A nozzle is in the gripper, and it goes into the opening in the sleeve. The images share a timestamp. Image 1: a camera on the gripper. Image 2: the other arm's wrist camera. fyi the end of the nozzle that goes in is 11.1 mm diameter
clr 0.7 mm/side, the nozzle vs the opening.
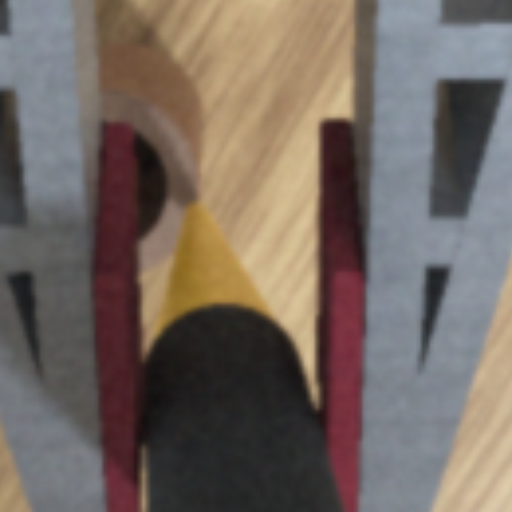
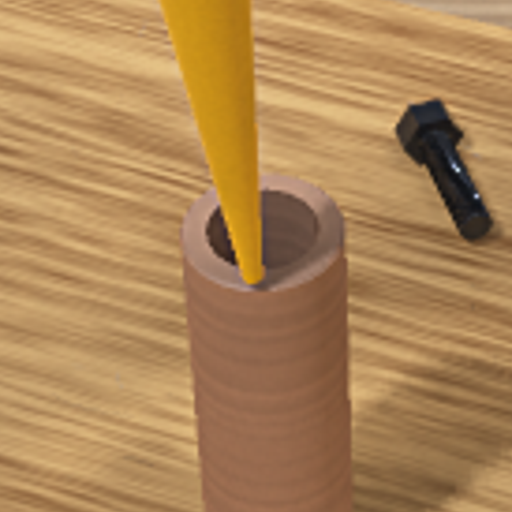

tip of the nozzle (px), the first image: [196, 213]
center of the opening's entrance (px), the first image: [101, 187]
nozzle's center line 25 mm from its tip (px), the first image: [206, 278]
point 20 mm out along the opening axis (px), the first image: [89, 218]
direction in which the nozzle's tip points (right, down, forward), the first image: [-0.02, -0.32, 0.95]
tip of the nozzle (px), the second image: [252, 276]
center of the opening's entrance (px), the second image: [262, 229]
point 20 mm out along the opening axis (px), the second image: [255, 95]
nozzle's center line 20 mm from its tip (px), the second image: [231, 149]
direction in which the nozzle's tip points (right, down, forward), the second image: [0.11, 0.59, 0.80]
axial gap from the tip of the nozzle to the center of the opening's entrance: 2.1 mm
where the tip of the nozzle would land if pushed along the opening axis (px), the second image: [253, 289]
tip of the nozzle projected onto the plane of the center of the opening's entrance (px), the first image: [196, 210]
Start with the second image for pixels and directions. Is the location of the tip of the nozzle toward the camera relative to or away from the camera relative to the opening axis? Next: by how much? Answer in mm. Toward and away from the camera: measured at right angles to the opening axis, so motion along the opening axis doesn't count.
9.2 mm toward
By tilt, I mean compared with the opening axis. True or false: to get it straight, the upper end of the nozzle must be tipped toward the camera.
False
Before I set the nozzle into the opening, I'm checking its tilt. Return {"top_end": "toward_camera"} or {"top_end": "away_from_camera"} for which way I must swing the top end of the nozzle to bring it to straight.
{"top_end": "away_from_camera"}
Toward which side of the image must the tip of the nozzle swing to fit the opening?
Left
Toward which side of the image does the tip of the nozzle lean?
Right
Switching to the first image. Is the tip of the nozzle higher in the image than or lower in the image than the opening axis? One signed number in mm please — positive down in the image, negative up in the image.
2.1
